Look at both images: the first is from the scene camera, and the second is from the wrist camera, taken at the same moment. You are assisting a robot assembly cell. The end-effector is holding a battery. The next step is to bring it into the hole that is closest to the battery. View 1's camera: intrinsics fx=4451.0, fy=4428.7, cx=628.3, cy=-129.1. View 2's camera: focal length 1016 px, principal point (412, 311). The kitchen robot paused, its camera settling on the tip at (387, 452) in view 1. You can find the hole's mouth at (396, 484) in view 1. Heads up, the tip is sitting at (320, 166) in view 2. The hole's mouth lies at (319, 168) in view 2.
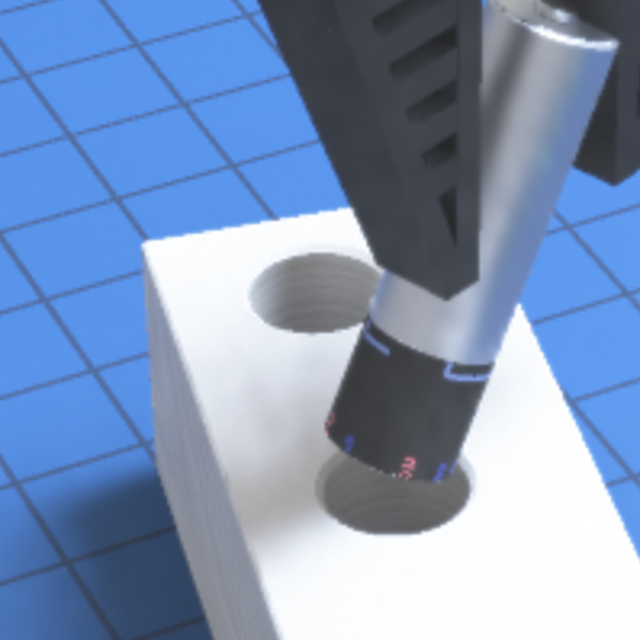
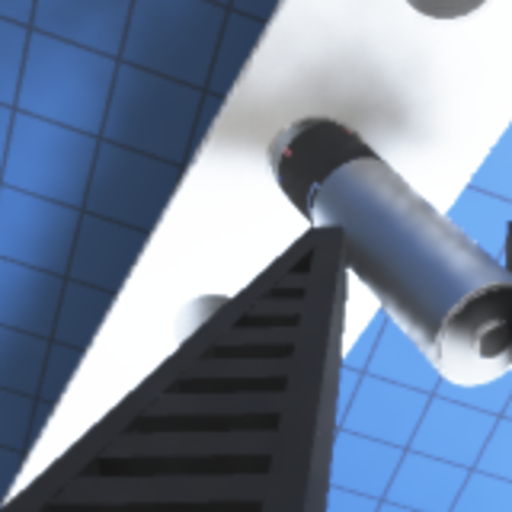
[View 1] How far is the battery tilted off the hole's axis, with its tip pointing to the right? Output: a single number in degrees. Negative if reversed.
-22
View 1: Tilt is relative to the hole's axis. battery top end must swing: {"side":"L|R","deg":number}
{"side":"L","deg":22}
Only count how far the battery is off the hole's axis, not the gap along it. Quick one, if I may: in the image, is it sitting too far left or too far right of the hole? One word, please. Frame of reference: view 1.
left
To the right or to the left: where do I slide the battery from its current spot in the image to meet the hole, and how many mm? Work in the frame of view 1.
To the right, 0.8 mm
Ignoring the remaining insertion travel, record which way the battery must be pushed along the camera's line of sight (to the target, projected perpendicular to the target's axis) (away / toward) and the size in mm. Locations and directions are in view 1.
Toward, 1.5 mm
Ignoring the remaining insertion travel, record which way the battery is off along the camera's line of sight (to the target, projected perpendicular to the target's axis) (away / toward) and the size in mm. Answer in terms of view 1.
Away, 1.5 mm
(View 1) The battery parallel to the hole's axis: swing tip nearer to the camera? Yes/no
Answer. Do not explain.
No
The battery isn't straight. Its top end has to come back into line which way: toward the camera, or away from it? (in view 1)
toward
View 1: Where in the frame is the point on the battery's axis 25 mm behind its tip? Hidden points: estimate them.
(470, 236)
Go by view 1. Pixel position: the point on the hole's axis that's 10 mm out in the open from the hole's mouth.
(394, 408)
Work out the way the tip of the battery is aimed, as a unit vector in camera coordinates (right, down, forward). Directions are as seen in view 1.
[-0.35, 0.92, 0.19]
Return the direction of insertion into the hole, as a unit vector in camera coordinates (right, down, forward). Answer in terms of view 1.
[0.00, 0.86, 0.51]
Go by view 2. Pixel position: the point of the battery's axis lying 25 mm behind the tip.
(393, 240)
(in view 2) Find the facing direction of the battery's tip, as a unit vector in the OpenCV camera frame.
[-0.46, -0.50, 0.73]
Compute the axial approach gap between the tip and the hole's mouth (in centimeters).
0.32
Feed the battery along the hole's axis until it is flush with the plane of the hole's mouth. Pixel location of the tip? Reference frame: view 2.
(322, 158)
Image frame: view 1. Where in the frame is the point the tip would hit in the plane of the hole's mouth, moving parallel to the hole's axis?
(388, 476)
